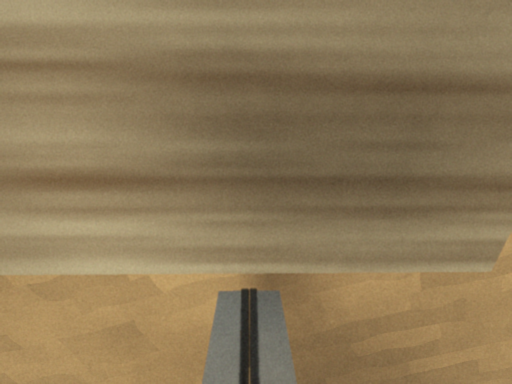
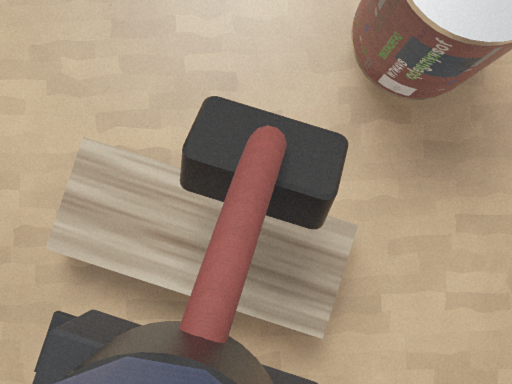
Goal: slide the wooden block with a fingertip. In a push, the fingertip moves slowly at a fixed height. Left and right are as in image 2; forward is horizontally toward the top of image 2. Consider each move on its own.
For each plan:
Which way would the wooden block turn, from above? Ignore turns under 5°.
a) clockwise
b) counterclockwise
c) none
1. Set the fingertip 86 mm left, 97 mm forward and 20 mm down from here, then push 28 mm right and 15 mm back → c
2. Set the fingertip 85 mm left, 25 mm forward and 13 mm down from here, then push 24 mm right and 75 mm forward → a
